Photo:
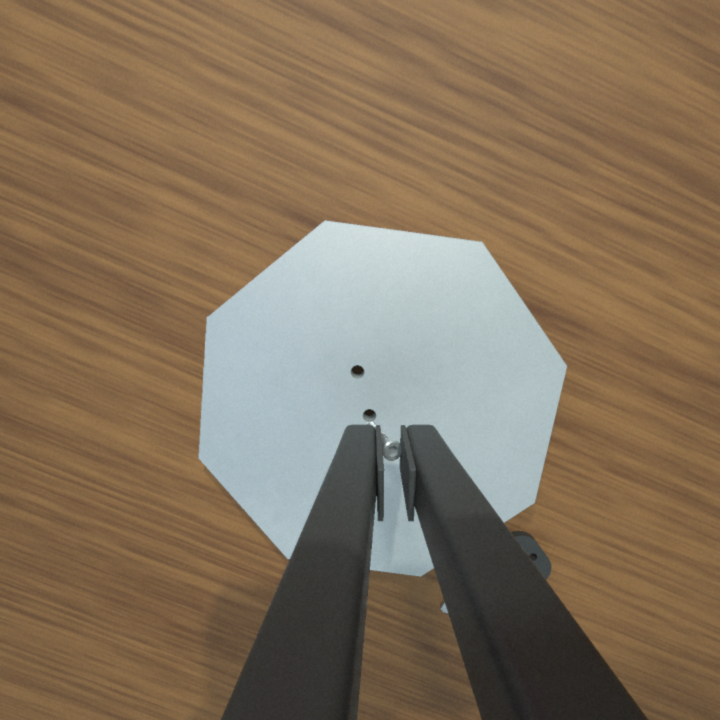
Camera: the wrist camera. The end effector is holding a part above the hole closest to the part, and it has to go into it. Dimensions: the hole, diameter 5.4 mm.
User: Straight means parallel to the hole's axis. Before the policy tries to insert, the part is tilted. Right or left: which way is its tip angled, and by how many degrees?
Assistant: Left, 16 degrees
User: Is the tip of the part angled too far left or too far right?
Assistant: Too far left
